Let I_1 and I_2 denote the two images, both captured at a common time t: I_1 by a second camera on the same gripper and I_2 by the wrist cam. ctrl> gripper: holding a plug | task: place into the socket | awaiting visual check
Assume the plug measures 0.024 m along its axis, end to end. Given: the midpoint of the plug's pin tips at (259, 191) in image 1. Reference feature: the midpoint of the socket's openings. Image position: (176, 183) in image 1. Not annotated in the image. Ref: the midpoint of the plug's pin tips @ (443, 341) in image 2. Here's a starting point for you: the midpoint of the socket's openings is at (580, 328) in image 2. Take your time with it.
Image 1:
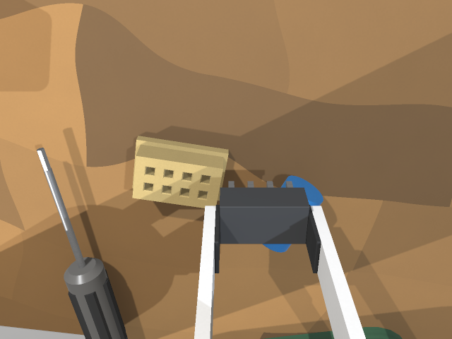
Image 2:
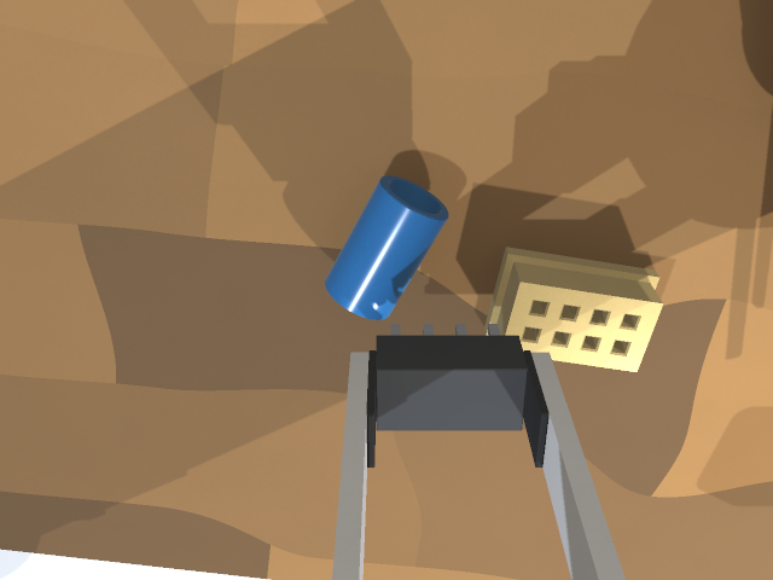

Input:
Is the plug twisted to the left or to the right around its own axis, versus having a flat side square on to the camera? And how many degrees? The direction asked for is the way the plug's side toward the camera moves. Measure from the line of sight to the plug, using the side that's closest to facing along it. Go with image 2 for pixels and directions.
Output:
7° right
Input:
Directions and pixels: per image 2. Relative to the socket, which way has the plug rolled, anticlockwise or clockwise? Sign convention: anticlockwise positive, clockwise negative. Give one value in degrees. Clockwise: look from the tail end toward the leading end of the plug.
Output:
+10
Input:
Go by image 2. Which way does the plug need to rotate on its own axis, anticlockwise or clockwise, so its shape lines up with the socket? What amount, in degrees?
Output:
10° clockwise
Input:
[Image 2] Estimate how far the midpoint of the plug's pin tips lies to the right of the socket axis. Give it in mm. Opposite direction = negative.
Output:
-34.0
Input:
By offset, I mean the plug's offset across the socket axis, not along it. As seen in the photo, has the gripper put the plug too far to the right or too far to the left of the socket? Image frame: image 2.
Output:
It has put it too far to the left.
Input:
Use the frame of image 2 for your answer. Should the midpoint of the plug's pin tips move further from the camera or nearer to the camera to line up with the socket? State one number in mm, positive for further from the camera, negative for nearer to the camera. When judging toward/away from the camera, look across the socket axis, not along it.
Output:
+10.5
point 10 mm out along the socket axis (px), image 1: (174, 195)
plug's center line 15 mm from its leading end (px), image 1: (262, 211)
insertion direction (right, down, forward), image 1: [0.00, -0.46, 0.89]
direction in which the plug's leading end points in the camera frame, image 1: [0.00, -0.46, 0.89]
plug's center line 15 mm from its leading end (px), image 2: (447, 376)
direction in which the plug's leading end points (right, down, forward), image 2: [0.00, -0.46, 0.89]
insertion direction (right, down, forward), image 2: [0.00, -0.46, 0.89]
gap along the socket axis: 6.5 mm
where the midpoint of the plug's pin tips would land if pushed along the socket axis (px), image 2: (442, 328)
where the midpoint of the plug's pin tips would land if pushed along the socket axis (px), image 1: (258, 184)
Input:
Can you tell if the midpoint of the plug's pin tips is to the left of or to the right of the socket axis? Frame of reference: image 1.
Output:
right
